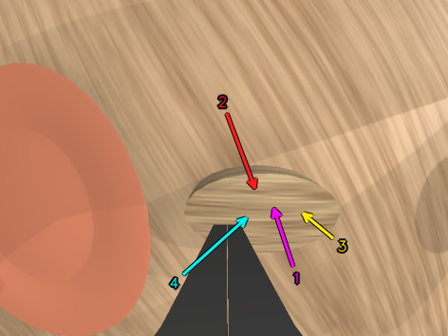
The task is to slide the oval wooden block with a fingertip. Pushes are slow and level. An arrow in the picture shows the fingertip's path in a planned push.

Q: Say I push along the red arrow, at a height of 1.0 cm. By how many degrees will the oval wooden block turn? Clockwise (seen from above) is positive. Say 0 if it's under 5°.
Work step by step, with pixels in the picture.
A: The push goes from (227, 114) to (254, 187).
In the picture, it goes mostly down.
The center of mass is at (261, 206).
The push's line passes through the center of mass.
Pushing down, through the center of mass, slides it with almost no turn.
Answer: 0
